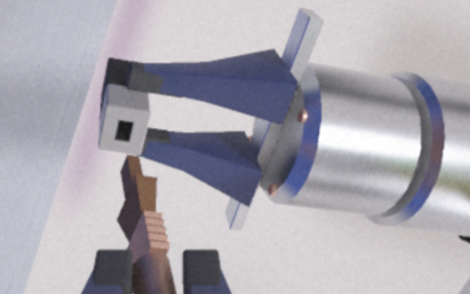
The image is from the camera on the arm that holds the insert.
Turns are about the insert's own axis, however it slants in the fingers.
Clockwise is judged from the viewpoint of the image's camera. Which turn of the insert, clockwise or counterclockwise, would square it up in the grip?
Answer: counterclockwise
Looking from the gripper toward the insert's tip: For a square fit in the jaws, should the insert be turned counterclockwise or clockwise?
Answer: counterclockwise
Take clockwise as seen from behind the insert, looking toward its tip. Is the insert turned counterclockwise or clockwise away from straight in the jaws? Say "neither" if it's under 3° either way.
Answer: clockwise
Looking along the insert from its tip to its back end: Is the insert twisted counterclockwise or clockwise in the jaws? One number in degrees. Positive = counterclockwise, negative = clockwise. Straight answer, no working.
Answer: 21
